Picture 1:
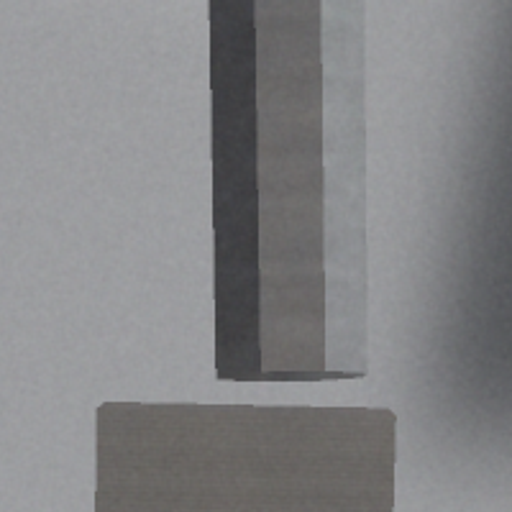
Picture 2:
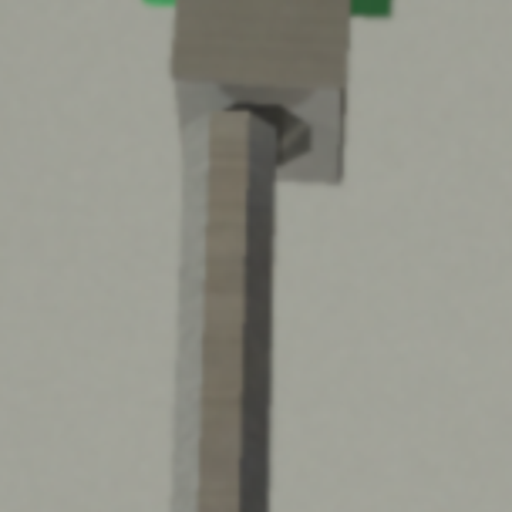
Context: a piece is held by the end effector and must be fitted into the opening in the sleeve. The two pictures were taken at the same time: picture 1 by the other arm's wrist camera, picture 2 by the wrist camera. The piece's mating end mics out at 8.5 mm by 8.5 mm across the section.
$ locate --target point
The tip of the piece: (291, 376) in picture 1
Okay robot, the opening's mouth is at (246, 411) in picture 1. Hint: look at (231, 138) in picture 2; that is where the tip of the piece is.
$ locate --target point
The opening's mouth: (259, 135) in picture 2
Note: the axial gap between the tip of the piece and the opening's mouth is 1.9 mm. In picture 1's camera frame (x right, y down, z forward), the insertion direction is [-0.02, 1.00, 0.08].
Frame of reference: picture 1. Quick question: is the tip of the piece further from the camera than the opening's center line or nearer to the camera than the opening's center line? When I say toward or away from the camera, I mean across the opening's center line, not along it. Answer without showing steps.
Nearer
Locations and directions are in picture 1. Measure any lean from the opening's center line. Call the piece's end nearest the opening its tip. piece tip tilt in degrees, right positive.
2
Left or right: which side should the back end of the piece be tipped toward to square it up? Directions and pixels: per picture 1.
Right
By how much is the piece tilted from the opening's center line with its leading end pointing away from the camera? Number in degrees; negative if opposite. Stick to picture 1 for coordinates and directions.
0
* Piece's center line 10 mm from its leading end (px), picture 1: (288, 198)
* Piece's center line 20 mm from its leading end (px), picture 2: (225, 330)
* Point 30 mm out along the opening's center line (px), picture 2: (240, 422)
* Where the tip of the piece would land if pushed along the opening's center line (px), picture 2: (232, 121)
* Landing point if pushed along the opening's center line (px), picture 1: (290, 410)
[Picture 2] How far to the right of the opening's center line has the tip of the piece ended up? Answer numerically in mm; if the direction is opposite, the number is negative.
-3
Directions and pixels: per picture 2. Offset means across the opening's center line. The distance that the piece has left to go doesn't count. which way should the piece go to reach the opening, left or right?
right
